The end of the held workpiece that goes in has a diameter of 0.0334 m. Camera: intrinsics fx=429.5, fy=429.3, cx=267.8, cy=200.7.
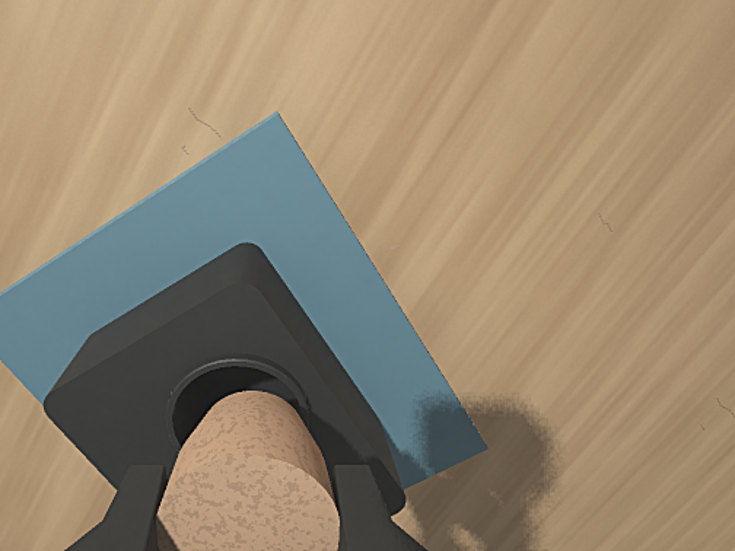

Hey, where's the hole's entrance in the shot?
(237, 422)
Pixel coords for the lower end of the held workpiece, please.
(252, 435)
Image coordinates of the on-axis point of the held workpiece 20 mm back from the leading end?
(249, 511)
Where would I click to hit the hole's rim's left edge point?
(172, 418)
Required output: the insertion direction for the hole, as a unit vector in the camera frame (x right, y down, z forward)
[0.00, -0.26, 0.96]
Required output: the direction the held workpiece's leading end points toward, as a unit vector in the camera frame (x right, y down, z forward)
[0.00, -0.23, 0.97]
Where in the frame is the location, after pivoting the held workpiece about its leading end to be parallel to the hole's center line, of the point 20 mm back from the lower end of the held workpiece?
(249, 514)
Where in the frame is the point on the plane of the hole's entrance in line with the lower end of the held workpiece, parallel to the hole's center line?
(253, 415)
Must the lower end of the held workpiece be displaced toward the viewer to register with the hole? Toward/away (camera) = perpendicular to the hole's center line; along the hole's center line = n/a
No
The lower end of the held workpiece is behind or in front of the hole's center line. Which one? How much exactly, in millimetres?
In front, 2 mm
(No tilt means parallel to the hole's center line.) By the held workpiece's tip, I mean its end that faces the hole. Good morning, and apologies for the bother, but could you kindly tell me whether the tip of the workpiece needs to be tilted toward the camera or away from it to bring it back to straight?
Toward
